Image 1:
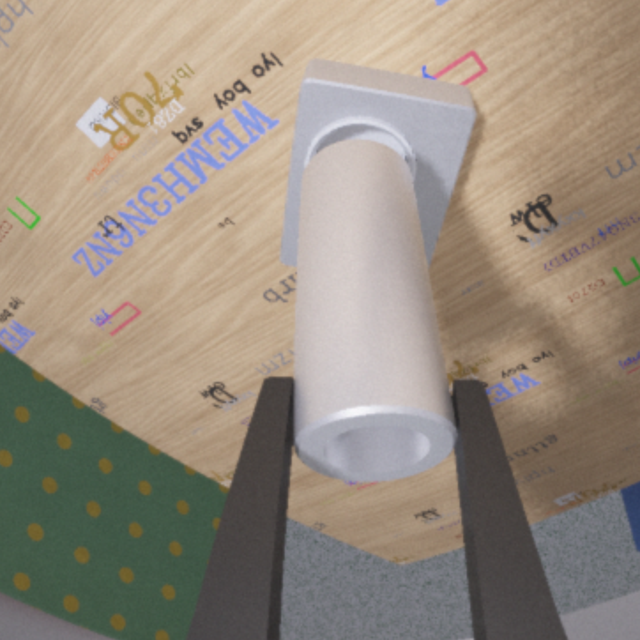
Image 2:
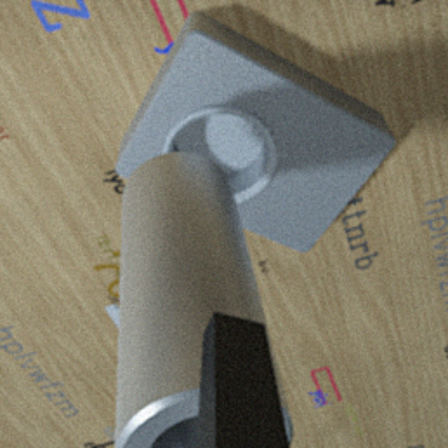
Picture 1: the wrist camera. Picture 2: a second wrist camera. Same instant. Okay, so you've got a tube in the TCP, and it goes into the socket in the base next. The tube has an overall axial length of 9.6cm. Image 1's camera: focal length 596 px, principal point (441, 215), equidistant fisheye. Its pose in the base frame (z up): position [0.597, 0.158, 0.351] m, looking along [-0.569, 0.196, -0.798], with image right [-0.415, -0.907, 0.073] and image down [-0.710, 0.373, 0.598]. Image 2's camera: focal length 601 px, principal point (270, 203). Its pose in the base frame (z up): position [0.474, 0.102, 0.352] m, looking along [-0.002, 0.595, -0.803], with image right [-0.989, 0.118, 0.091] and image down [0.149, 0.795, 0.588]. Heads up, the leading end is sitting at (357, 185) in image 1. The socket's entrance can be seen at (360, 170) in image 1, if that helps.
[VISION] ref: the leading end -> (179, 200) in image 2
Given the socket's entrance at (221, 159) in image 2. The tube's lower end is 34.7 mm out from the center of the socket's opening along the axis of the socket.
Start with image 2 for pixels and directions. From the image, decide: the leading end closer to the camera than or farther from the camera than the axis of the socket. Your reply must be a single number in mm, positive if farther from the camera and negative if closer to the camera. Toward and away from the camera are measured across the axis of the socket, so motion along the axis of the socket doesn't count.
-5.2
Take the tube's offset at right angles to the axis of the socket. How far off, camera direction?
5.2 mm too close to the camera.
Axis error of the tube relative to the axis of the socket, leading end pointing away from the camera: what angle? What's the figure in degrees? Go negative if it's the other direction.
+3
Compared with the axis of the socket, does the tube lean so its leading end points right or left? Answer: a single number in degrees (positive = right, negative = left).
-5
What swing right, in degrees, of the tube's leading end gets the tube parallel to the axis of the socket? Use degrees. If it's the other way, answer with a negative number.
+5
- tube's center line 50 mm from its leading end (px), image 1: (364, 298)
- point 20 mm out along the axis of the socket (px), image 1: (358, 199)
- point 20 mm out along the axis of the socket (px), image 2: (222, 188)
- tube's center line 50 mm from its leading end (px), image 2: (190, 300)
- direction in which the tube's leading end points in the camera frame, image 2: [-0.19, -0.55, 0.82]
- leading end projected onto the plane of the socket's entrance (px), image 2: (181, 147)
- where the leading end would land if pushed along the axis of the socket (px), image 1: (361, 135)
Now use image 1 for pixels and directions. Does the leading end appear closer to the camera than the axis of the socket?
yes
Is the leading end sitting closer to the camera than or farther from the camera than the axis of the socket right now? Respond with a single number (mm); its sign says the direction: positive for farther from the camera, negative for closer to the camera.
-16.1
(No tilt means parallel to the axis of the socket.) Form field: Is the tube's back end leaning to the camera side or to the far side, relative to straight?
The back end leans 4° to the far side.
